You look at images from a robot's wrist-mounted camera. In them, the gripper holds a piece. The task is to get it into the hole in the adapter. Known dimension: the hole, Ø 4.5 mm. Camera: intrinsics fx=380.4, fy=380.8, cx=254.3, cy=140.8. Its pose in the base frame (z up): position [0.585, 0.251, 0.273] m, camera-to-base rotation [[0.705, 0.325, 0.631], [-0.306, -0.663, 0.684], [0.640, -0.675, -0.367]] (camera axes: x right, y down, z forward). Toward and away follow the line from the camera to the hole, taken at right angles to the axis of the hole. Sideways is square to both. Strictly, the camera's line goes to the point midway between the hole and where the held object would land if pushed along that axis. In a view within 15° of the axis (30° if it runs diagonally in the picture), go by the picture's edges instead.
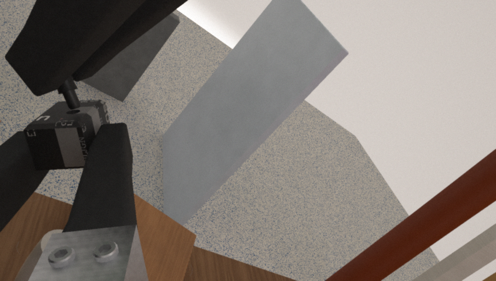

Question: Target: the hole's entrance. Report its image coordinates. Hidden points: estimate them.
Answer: (73, 111)

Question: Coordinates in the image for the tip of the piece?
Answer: (75, 108)

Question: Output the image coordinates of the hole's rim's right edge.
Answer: (80, 110)

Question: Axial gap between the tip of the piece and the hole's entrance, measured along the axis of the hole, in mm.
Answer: 2 mm

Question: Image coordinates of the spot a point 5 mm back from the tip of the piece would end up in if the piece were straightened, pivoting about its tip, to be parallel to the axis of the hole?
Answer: (72, 94)

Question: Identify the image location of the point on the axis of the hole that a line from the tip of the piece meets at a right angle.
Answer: (71, 106)

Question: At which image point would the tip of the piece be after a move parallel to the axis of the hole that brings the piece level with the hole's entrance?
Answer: (77, 114)

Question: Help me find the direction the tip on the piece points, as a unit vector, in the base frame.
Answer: [0.65, -0.59, -0.49]

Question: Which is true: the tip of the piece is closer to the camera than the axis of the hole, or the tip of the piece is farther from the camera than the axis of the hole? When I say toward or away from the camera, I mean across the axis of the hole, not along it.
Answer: closer

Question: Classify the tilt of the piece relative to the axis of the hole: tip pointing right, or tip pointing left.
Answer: right

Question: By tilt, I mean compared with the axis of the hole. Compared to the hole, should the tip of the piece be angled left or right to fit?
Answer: Left.

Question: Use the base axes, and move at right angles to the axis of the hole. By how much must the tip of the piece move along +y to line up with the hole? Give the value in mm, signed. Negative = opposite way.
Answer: 3

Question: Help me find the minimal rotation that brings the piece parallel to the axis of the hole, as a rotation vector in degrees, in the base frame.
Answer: [16, 12, 8]

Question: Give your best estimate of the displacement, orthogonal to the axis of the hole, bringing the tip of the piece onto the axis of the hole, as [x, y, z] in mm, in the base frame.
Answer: [-0.6, 2.6, -1.7]

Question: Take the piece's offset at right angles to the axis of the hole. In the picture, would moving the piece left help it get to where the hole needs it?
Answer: Yes

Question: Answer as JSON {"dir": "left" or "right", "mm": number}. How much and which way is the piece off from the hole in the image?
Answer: {"dir": "right", "mm": 1}

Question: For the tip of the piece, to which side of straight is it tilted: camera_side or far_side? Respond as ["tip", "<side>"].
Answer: ["tip", "camera_side"]

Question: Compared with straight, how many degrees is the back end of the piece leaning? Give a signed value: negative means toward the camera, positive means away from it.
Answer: +19.5°
